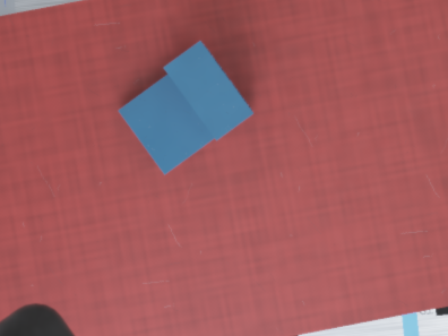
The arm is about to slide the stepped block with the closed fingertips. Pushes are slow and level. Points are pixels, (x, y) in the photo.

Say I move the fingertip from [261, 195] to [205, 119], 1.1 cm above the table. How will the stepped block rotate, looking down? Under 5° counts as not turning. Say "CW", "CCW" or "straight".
CW
